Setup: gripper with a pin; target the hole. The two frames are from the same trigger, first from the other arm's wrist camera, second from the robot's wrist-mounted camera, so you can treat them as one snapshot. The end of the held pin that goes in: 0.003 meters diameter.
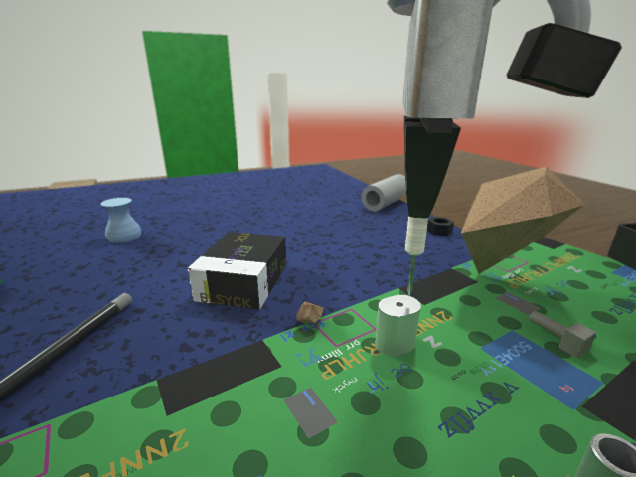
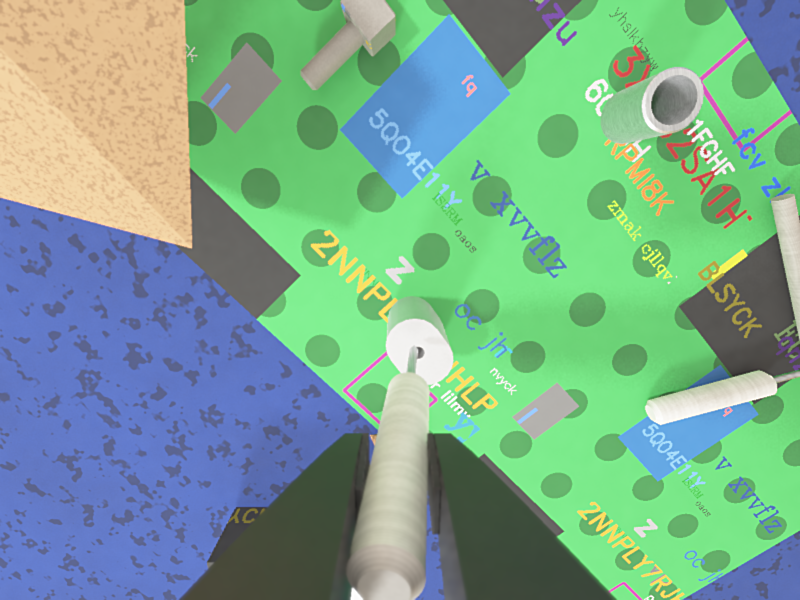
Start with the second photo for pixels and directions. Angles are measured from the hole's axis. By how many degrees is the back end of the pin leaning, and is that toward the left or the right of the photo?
5°, toward the left.

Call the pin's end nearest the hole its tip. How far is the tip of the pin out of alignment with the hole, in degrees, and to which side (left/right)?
5 degrees, right

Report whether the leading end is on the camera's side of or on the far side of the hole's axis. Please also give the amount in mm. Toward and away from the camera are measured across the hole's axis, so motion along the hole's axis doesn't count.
5.7 mm to the camera's side

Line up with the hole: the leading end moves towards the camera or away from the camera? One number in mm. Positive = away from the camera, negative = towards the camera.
5.7

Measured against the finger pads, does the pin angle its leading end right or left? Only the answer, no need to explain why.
Right
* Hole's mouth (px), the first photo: (399, 304)
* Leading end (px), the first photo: (409, 296)
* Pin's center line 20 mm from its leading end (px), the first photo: (412, 267)
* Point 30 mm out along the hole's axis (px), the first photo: (404, 263)
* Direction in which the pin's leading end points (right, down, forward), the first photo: [-0.02, 0.95, 0.32]
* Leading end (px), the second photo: (414, 345)
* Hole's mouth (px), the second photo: (417, 352)
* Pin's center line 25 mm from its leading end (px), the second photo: (410, 379)
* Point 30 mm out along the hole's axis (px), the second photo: (423, 395)
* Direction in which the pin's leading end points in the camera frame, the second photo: [0.09, -0.26, 0.96]
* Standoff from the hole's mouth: 5.9 mm
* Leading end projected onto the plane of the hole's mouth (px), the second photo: (413, 339)
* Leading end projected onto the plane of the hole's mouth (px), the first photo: (408, 304)

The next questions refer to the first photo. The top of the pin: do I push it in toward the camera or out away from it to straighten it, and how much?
In toward the camera, 5 degrees

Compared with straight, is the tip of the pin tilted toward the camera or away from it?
The tip is tilted 5° toward the camera.

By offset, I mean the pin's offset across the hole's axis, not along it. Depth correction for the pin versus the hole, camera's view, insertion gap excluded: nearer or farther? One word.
nearer
